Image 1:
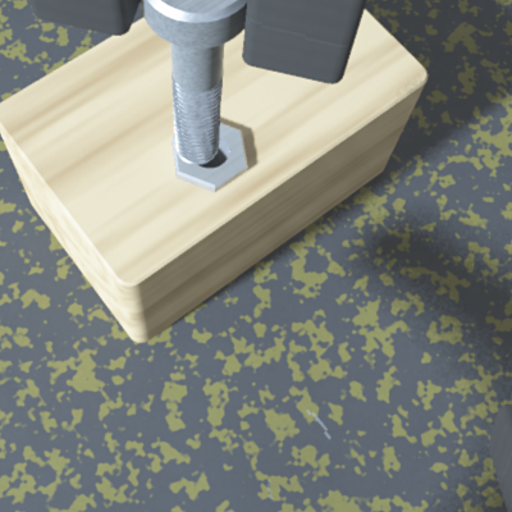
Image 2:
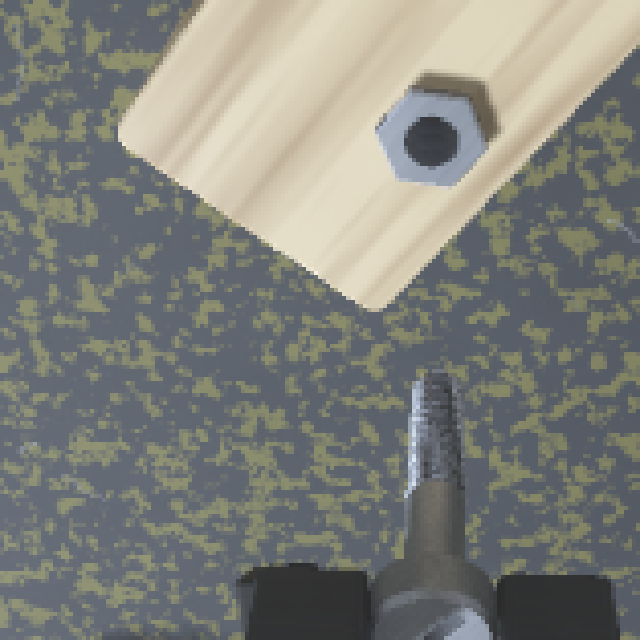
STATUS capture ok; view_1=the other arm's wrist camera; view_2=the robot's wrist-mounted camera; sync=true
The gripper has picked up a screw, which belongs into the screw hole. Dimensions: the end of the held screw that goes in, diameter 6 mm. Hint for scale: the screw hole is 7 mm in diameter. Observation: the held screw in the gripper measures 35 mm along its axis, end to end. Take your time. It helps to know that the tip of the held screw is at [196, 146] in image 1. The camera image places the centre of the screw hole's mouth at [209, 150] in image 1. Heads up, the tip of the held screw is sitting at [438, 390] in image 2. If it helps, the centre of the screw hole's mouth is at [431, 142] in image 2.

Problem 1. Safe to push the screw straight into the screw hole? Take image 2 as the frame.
No. Shift the screw 1.7 mm left and 15.9 mm closer to the camera. Then push it straight in.
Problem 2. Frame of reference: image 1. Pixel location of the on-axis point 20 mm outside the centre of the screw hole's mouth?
[212, 89]
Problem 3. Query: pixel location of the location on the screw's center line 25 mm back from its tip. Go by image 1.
[197, 33]
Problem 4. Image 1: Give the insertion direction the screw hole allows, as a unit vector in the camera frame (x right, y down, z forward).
[-0.03, 0.39, 0.92]
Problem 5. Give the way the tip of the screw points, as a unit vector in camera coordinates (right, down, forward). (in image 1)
[-0.02, 0.38, 0.92]
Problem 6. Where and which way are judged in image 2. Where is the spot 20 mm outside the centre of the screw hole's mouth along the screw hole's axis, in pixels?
[428, 218]
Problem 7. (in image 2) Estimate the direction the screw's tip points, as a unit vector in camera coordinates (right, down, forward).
[0.05, -0.57, 0.82]
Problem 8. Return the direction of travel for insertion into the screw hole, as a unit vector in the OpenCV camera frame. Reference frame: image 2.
[0.04, -0.57, 0.82]
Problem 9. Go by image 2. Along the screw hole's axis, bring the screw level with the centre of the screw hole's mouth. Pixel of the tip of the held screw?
[441, 251]
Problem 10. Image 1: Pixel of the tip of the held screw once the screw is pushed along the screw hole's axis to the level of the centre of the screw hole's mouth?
[195, 233]
